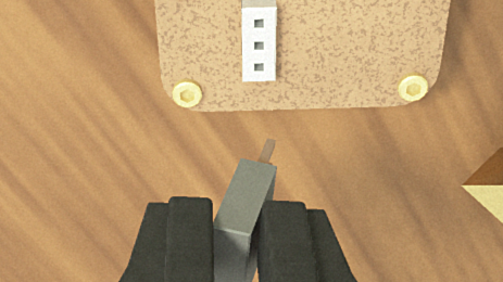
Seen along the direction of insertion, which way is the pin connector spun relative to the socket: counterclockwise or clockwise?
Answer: It's spun clockwise.
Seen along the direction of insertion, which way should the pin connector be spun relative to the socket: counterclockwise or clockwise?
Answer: It should be spun counterclockwise.
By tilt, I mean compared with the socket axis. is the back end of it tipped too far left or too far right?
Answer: left
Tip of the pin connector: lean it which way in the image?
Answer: Left
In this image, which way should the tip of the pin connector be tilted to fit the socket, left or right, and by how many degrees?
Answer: Left, 16 degrees
